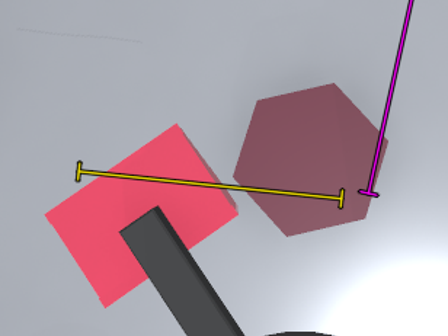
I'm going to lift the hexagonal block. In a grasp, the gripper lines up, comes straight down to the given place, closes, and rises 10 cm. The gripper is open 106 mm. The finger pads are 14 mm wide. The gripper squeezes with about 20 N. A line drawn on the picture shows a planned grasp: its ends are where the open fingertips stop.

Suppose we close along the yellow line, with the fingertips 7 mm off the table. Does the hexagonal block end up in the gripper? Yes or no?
No
